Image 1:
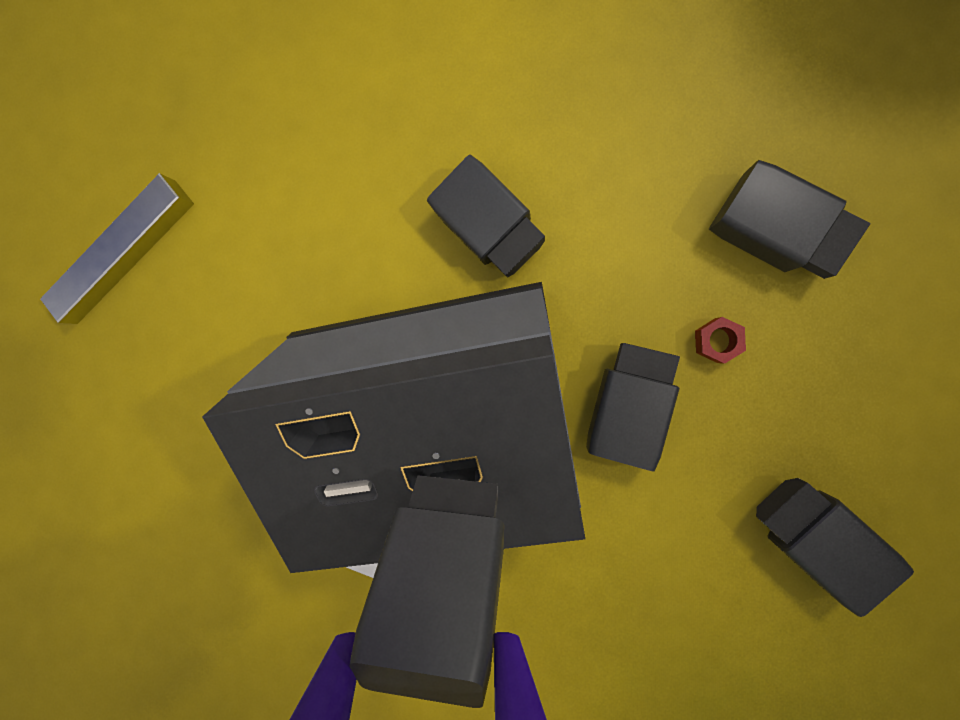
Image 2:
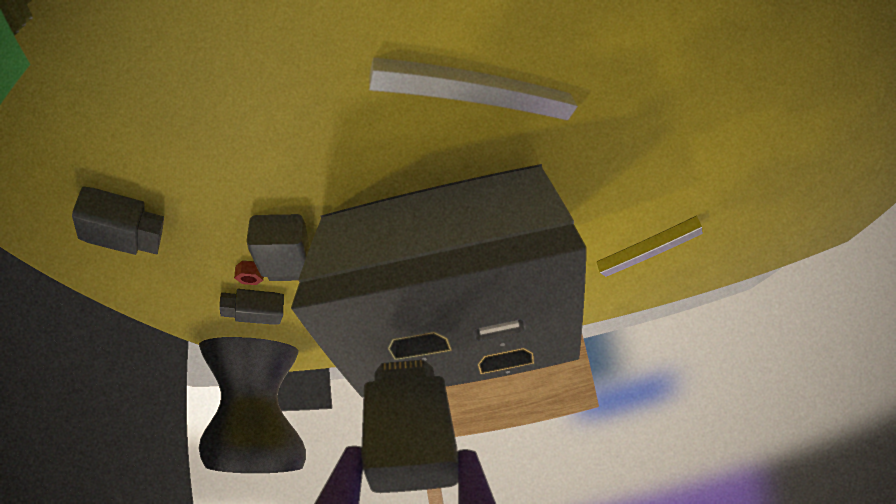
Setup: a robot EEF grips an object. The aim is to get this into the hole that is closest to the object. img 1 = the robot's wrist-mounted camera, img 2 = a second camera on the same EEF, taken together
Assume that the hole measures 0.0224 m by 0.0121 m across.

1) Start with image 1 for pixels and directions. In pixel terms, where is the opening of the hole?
(443, 479)

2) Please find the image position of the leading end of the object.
(458, 492)

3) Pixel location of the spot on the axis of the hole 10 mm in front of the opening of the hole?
(439, 502)

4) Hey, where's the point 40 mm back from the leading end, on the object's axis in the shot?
(424, 653)

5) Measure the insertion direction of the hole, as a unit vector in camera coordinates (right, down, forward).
[0.06, -0.43, 0.90]

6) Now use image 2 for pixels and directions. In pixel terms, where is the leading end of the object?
(404, 372)

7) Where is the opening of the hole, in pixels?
(418, 345)

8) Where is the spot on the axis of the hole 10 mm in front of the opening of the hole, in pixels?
(418, 367)

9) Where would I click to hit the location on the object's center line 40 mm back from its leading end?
(411, 462)

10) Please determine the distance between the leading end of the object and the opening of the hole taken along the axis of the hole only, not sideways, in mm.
9.5 mm

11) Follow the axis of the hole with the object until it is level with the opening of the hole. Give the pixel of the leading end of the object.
(404, 351)

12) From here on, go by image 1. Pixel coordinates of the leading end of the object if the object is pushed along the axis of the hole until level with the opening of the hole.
(461, 469)

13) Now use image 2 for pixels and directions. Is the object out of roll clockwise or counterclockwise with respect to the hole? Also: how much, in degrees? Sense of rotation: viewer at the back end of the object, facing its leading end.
Clockwise, 13°

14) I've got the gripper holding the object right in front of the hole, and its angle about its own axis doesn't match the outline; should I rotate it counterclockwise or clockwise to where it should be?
Rotate it 13° counterclockwise.

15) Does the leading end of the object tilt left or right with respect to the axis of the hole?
Left

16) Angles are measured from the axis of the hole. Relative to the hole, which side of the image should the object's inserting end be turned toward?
Right

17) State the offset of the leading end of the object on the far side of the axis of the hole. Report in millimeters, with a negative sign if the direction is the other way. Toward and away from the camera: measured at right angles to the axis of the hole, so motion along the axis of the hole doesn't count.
+4.1

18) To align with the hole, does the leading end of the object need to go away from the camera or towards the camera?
Towards

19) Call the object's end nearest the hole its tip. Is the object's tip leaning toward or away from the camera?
It's leaning away from the camera.

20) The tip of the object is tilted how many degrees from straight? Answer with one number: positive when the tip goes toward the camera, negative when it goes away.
-13°

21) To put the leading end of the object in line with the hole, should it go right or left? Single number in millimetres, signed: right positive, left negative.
+5.2

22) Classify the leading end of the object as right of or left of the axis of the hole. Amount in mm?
Left, 5.2 mm

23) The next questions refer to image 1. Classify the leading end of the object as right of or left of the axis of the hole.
Right

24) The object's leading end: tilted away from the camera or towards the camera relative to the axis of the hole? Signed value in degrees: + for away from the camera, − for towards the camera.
-13

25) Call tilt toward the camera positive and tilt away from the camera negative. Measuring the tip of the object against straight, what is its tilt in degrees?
+13°
